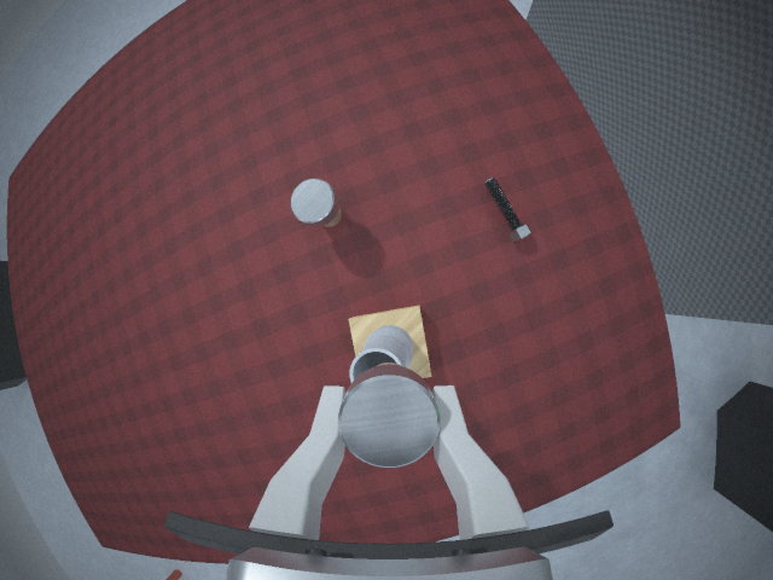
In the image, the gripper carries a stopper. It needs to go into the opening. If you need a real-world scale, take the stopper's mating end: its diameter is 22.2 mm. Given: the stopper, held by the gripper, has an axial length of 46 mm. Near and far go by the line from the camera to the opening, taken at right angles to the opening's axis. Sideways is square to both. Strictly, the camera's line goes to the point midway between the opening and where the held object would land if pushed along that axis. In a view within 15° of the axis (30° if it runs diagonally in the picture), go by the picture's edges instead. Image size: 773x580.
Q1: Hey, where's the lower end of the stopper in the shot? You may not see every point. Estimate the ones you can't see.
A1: [389, 384]
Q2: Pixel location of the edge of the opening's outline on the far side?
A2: [367, 395]
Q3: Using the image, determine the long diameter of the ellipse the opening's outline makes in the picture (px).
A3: 48 px
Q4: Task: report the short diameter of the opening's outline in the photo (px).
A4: 45 px
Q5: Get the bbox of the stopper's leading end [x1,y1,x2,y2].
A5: [365, 362, 412, 406]
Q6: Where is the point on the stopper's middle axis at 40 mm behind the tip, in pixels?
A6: [389, 418]
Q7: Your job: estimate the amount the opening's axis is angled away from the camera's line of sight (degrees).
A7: 16.3 degrees
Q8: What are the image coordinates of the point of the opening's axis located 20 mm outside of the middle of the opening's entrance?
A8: [370, 386]
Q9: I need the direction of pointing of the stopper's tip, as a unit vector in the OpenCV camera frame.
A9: [0.01, 0.01, 1.00]
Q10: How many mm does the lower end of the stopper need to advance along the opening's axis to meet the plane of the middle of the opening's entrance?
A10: 18 mm
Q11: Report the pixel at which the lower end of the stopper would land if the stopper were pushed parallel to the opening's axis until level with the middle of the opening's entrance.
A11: [392, 374]
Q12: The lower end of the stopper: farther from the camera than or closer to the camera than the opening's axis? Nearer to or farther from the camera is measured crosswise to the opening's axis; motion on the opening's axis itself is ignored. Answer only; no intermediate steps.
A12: Closer
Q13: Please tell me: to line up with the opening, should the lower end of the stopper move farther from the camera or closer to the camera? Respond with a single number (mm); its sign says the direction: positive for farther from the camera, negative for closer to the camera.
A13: 3
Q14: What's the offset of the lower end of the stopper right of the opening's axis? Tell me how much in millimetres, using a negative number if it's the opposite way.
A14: 7
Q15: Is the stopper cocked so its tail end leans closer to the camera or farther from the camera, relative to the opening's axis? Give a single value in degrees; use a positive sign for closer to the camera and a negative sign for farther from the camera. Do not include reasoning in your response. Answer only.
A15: 2.7
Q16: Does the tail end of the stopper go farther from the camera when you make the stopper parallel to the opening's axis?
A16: Yes
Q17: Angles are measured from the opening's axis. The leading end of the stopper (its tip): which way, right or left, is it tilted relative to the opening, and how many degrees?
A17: Left, 4.6°
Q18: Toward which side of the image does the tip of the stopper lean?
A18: Left
